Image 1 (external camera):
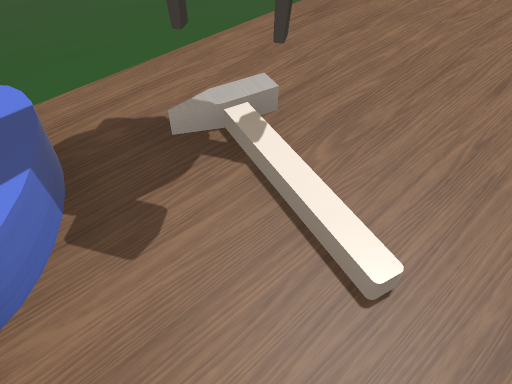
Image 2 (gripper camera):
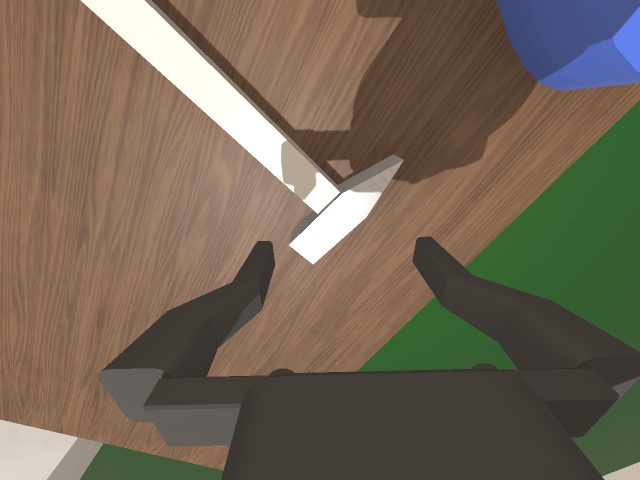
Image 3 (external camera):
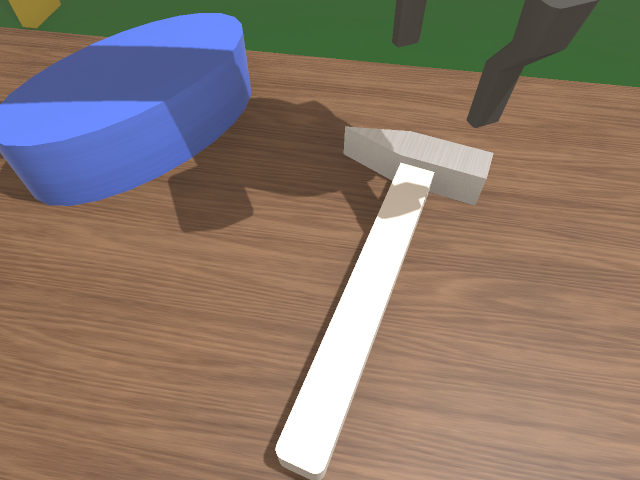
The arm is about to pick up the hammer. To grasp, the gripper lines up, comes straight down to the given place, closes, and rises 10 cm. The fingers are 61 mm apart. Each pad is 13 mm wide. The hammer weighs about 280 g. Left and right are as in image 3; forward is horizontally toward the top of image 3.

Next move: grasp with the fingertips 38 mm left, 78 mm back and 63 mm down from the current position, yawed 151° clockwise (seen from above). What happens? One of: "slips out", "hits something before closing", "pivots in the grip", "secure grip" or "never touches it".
pivots in the grip
